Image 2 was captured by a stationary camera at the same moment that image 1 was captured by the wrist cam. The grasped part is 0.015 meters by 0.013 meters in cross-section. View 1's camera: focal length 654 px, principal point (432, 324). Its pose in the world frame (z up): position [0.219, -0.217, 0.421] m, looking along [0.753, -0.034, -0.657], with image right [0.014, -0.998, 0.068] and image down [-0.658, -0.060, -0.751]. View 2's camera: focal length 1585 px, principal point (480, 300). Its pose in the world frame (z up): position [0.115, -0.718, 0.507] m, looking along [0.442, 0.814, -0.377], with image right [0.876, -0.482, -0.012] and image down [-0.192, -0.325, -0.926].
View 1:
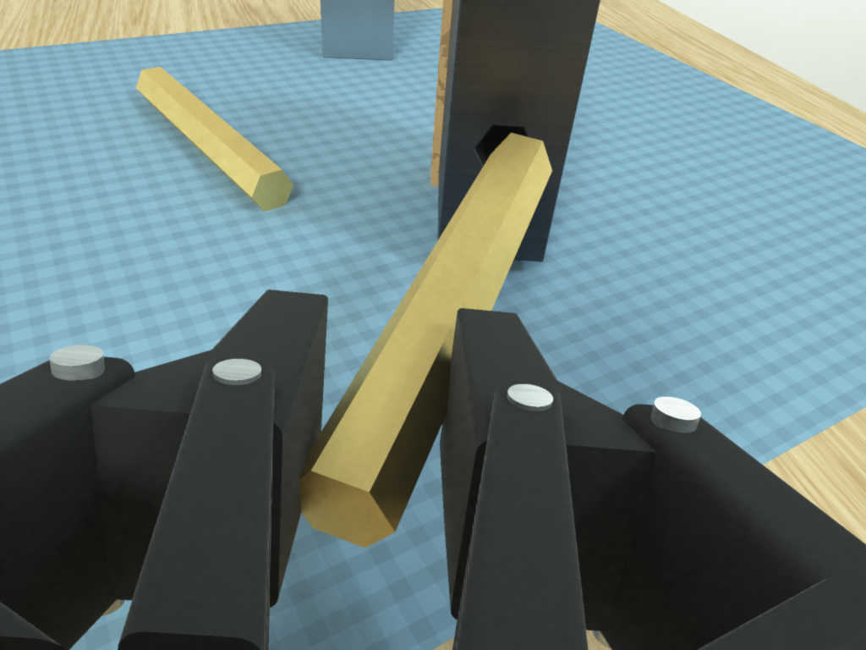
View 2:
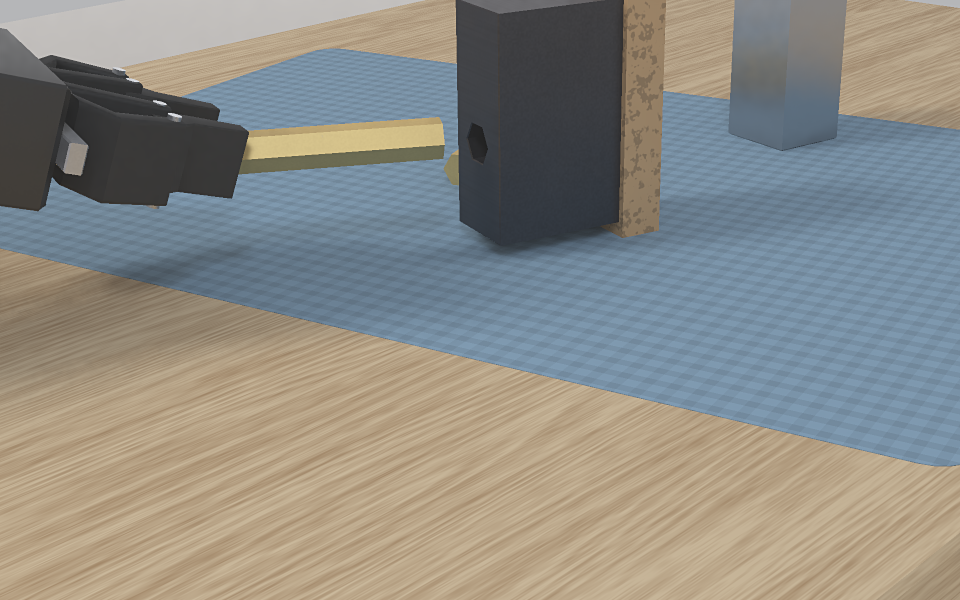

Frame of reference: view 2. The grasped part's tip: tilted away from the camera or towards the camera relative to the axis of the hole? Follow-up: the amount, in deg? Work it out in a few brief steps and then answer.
If it were straight, the grasped part would be seen about 64° from end-on
It's seen about 81° from end-on
Its back end leans 81 - 64 = 17° away from the camera, so its tip points towards the camera
Answer: Towards, 17 degrees

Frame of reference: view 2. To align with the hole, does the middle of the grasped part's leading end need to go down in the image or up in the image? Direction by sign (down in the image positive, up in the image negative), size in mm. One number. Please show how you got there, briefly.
Tip at (441, 137), hole at (477, 143)
Gap along the axis ≈ 15.4 mm
Pushed straight in, it lands at (479, 131)
Its miss has a component of 11.5 px up in the image
Scale that way ≈ 2.82 px/mm
Offset = 11.5 / 2.82 = 4.1 mm
Answer: 4.1

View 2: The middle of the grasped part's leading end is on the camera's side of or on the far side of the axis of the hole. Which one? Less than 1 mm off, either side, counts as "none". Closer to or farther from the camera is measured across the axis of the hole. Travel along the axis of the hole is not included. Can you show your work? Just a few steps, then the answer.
View 2: tip at (441, 137), hole at (477, 143)
View 1: tip at (521, 162), hole at (504, 151)
Let g be the gap along the axis, d the offset away from view 2's camera, and s the offset downward in view 2
s ≈ -4.1 mm
In view 2 it looks 12.0 mm out along the axis: 0.89 g + 0.46 d = 12.0
In view 1 it looks 3.4 mm across the axis (right is positive): -1.0 d + 0.04 s = 3.4
Solving: g = 15.3 mm, d = -3.6 mm
Answer: Camera's side

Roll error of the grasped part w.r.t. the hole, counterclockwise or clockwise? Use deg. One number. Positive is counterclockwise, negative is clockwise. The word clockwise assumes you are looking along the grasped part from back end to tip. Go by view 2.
-3
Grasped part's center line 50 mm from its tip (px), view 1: (457, 283)
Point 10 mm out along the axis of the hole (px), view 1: (507, 170)
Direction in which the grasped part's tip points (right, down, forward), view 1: [0.32, -0.61, 0.72]
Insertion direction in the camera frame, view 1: [0.01, -0.66, 0.75]
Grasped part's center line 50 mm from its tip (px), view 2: (298, 148)
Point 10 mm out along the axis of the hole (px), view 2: (452, 147)
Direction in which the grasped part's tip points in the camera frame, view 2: [0.98, -0.09, 0.16]
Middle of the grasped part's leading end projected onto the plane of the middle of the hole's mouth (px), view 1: (515, 133)
